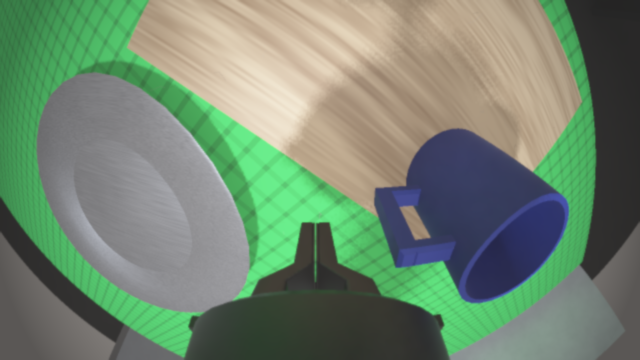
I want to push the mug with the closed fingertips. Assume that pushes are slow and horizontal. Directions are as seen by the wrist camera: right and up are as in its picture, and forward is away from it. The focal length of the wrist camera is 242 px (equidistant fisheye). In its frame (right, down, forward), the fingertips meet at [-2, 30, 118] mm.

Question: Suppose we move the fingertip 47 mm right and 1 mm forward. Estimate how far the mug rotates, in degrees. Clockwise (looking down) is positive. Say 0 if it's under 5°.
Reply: 0

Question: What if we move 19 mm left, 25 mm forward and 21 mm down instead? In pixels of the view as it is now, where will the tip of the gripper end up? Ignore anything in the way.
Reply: [285, 263]

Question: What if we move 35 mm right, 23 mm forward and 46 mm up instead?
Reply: [374, 153]

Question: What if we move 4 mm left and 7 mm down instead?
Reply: [307, 254]
